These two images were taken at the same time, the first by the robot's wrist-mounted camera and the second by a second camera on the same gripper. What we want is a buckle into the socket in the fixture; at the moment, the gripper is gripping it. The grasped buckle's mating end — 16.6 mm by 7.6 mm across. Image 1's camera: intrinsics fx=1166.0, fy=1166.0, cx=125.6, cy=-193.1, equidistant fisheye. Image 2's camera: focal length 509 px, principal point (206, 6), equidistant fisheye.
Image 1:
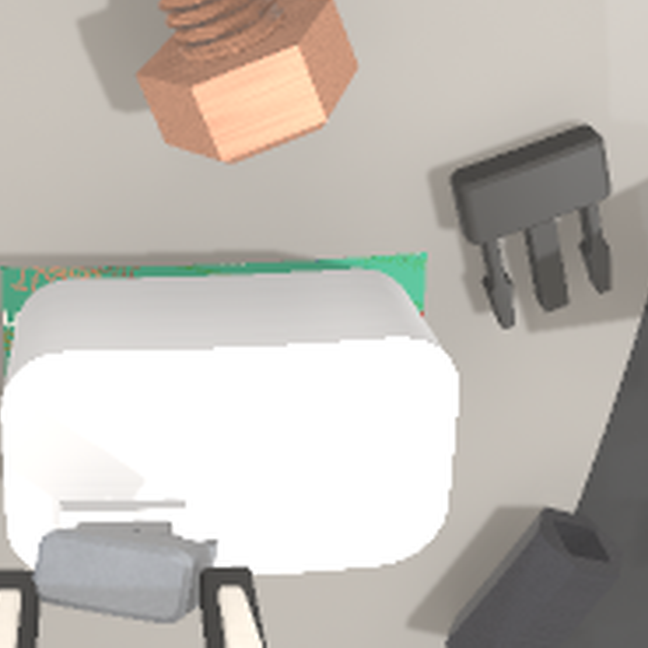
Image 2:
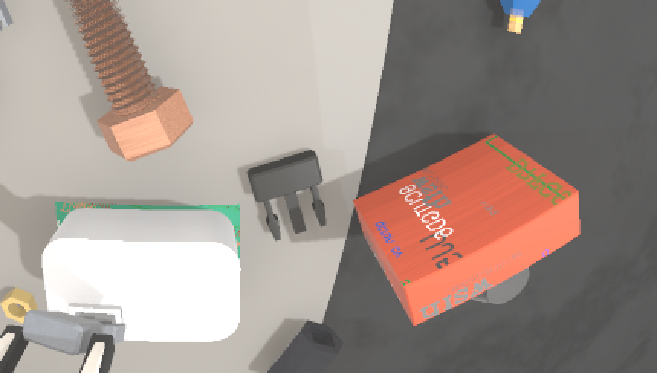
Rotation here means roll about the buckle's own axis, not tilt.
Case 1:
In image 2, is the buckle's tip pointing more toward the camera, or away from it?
Away

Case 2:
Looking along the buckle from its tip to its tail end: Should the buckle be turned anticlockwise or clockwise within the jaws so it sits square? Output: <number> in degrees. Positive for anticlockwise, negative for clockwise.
-10

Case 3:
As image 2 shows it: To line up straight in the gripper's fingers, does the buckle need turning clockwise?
No

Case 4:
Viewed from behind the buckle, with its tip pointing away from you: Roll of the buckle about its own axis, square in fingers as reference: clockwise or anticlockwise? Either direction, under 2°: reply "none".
Clockwise
